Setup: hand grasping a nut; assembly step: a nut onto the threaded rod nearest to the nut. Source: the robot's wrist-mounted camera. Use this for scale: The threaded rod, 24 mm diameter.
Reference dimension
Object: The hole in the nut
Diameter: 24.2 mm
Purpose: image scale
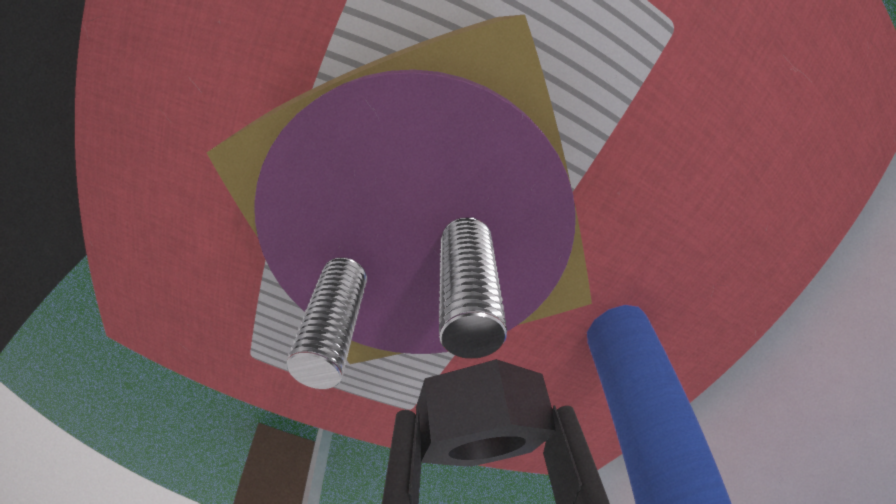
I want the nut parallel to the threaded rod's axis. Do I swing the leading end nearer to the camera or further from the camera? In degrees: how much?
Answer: Further, 11.4°
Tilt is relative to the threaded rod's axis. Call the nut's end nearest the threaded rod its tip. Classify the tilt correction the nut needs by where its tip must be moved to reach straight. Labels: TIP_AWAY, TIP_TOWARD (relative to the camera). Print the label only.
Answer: TIP_AWAY
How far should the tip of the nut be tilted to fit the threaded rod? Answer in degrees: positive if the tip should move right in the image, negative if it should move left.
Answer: +5.8°
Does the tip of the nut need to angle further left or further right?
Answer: Further right
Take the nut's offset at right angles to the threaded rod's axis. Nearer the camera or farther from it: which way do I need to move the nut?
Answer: Nearer the camera.
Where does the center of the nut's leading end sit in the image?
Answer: (477, 391)
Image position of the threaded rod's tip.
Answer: (473, 338)
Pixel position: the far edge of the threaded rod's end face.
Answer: (474, 358)
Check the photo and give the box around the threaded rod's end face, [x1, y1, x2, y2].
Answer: [441, 315, 504, 358]
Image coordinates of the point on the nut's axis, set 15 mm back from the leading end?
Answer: (484, 433)
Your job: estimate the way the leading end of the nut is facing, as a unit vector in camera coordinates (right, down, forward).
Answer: [-0.12, -0.70, 0.70]
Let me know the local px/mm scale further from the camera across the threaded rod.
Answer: 2.0
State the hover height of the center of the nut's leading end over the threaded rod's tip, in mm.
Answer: 15.7 mm
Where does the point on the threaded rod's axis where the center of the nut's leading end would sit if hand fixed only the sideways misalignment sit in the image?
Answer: (475, 374)
